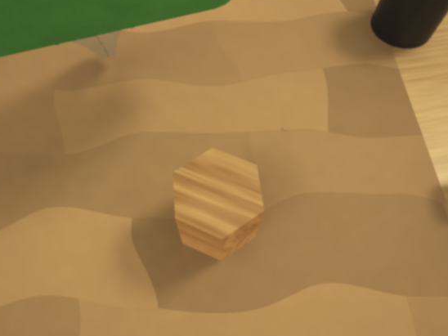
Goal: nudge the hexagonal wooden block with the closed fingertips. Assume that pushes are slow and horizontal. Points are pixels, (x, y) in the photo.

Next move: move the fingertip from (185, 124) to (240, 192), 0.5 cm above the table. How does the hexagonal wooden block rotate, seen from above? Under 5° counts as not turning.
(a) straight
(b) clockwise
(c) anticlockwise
b
